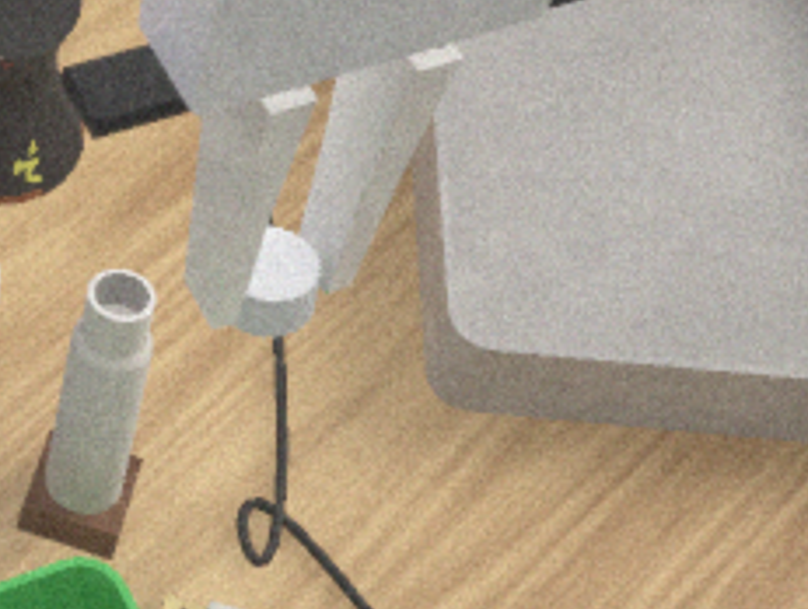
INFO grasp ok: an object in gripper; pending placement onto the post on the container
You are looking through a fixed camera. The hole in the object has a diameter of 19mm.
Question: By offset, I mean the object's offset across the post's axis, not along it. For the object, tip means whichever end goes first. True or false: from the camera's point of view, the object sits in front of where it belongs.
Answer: True
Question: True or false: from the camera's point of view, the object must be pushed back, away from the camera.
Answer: True
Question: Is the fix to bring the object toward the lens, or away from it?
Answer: Away from the lens, 12.9 mm.
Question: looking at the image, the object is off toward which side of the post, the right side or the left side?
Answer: the right side
